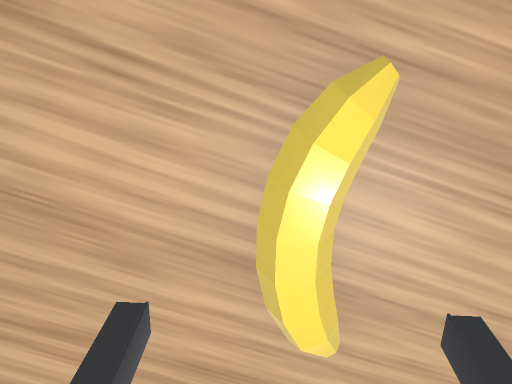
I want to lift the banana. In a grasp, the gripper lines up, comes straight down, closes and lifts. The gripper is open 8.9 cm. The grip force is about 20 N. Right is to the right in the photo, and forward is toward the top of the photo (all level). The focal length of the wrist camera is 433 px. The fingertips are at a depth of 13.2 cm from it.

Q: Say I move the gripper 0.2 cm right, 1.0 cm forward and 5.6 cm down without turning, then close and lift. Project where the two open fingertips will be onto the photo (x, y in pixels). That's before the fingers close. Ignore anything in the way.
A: [187, 214] and [401, 221]

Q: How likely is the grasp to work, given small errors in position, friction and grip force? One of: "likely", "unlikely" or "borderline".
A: likely

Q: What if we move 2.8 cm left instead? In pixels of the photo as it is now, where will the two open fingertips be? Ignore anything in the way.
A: [58, 316] and [348, 328]

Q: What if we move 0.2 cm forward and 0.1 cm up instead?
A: [148, 313] and [446, 326]

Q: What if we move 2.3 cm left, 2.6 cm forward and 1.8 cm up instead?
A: [29, 273] and [389, 287]
